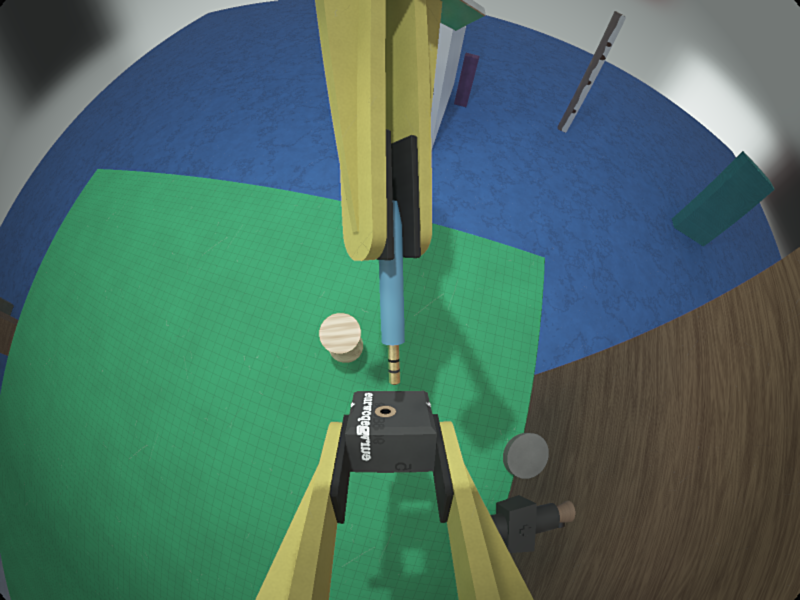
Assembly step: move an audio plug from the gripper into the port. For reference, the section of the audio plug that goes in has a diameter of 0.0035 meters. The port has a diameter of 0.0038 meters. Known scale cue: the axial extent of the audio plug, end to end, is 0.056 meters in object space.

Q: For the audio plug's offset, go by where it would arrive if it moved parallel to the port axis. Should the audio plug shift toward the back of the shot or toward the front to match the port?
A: Toward the back
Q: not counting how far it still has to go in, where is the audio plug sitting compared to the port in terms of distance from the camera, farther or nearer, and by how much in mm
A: nearer, 3 mm
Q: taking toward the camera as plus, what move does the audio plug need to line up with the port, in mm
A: -3 mm
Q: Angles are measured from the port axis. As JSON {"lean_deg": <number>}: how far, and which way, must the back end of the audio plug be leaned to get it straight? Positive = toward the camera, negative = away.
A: {"lean_deg": 3}
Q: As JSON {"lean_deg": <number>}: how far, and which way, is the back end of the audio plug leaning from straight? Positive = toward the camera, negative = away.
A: {"lean_deg": -3}
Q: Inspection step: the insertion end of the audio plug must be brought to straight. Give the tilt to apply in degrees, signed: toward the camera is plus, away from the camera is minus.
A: -3°
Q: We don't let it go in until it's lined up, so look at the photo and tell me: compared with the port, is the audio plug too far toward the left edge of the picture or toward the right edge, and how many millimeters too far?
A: Toward the right edge, 3 mm
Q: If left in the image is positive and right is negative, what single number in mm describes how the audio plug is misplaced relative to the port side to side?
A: -3 mm
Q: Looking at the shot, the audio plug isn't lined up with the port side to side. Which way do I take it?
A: Left
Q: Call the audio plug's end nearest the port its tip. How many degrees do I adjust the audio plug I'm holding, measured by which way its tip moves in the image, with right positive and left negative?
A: -2°
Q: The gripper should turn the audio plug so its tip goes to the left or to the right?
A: So the tip goes to the left.
